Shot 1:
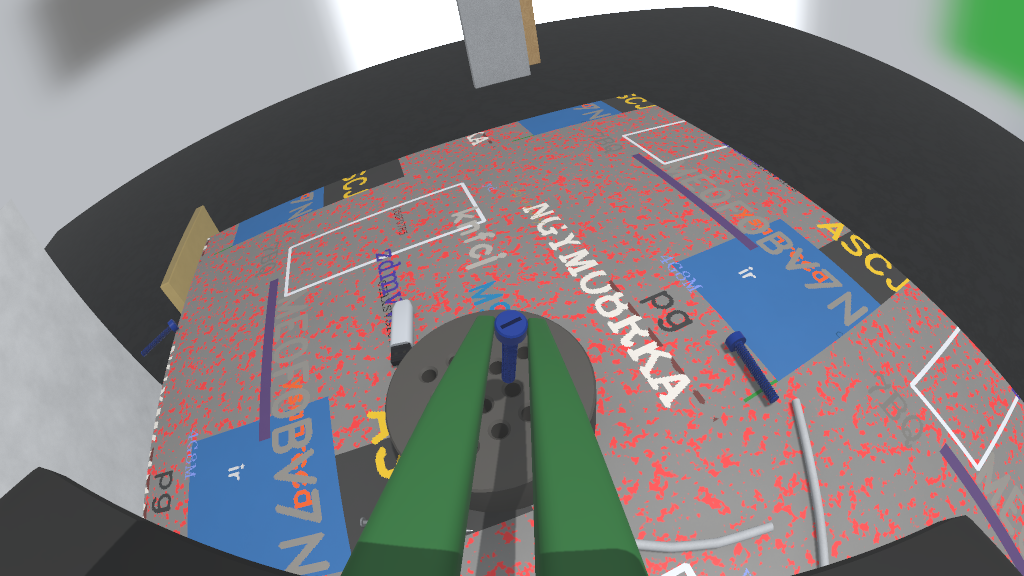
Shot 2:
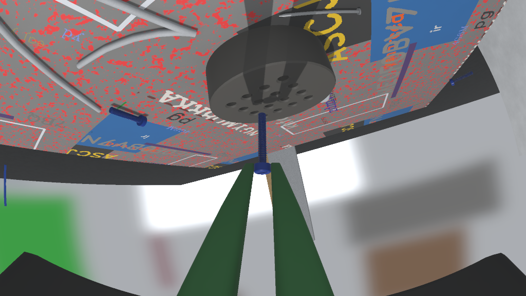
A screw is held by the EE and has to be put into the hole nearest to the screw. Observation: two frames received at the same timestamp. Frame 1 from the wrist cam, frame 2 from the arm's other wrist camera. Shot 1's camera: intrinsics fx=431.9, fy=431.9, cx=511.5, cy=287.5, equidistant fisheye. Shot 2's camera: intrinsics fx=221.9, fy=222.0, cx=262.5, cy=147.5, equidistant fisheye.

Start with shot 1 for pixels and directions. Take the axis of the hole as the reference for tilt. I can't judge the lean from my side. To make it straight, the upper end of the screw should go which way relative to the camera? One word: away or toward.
away

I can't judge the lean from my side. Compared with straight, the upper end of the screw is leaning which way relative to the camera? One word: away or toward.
toward

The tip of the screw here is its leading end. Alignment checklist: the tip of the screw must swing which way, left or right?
right

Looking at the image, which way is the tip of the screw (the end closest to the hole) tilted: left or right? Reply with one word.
left

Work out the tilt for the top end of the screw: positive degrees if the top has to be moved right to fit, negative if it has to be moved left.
-7.8°

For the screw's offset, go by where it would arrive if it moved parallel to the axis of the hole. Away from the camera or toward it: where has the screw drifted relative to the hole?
Toward it

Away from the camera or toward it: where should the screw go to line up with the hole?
Away from it
